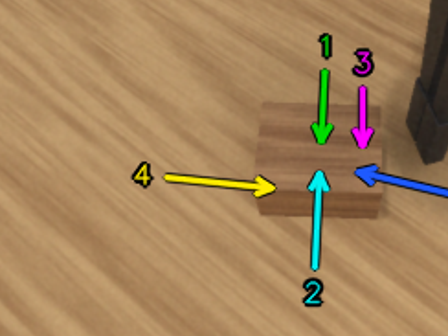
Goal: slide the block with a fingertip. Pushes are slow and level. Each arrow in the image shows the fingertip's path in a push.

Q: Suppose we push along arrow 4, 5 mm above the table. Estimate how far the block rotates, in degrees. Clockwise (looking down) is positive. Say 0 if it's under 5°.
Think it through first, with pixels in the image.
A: The push goes from (167, 177) to (272, 188).
In the image, it goes mostly right.
The center of mass is at (319, 161). Projected to the push's height, it's at (320, 168).
The push's line passes below the center of mass.
Pushing right, below the center of mass, turns it counterclockwise.
Answer: -15
